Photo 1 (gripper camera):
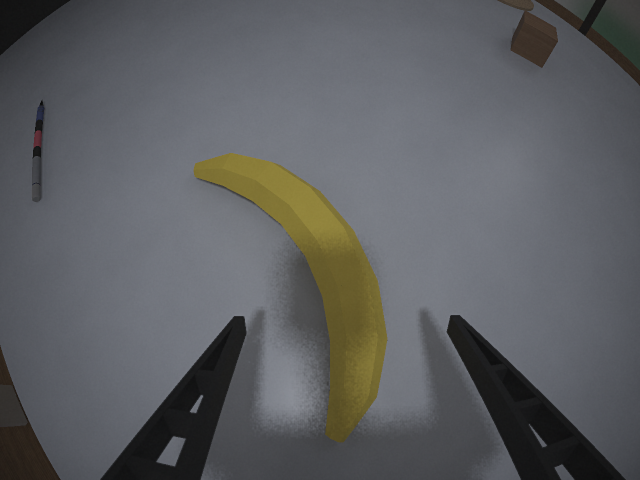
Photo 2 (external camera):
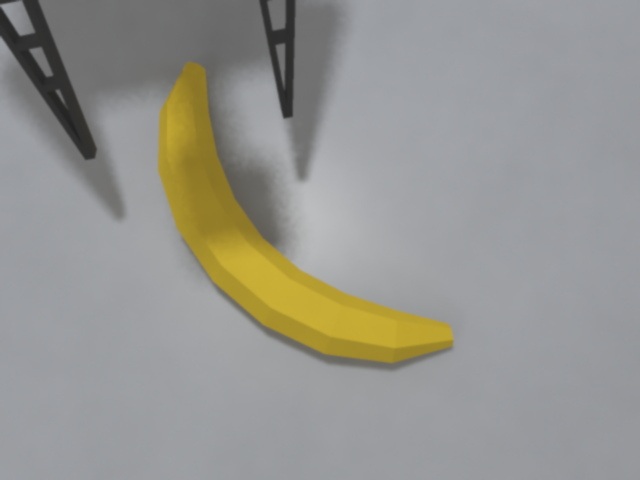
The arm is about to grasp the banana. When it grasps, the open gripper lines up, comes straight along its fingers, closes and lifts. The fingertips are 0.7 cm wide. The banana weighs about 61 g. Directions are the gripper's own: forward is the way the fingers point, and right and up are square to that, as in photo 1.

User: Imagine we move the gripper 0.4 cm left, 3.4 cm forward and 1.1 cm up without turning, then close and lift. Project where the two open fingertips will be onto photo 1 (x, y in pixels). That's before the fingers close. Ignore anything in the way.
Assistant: (251, 256) and (416, 257)

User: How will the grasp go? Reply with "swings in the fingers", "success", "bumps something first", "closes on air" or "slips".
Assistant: closes on air
